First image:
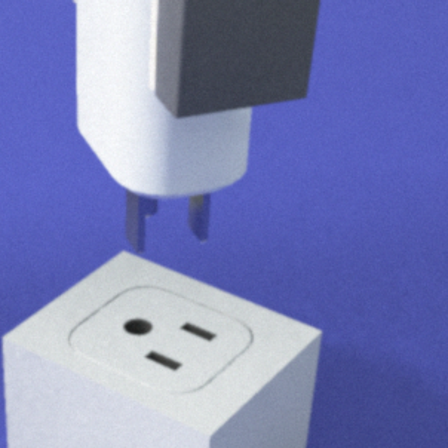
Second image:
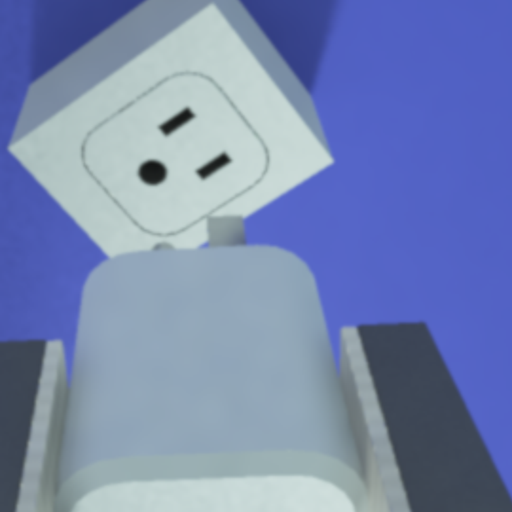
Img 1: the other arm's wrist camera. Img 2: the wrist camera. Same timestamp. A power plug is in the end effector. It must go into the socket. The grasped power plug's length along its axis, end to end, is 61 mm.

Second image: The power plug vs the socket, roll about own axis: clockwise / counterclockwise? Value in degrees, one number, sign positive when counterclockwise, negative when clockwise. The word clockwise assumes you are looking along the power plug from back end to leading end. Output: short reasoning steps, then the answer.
Across its leading end, its midline runs from (150, 252) to (242, 247)
Matched to the socket, that would run from (159, 272) to (234, 226)
So it's rolled about 34° clockwise
=> -34

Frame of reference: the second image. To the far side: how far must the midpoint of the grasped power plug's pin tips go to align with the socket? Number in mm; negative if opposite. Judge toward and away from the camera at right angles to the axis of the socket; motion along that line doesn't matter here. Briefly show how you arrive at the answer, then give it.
The second image: leading end at (196, 250), socket at (175, 157)
The first image: leading end at (156, 227), socket at (160, 337)
Let g be the gap along the axis, d the offset away from the second image's camera, and s the offset to the right in the second image
s ≈ 3.4 mm
In the second image it looks 16.5 mm out along the axis: 0.47 g + 0.88 d - 0.02 s = 16.5
In the first image it looks 21.1 mm out along the axis: 0.81 g - 0.22 d - 0.55 s = 21.1
Solving: g = 29.2 mm, d = 3.2 mm
=> -3.2
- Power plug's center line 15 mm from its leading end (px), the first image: (159, 157)
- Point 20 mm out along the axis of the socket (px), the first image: (164, 255)
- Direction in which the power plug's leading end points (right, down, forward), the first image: [0.01, 0.80, 0.60]
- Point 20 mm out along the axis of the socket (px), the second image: (176, 207)
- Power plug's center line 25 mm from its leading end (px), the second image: (201, 341)
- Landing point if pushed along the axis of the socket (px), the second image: (192, 170)
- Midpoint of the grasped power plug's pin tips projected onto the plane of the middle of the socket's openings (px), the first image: (151, 349)
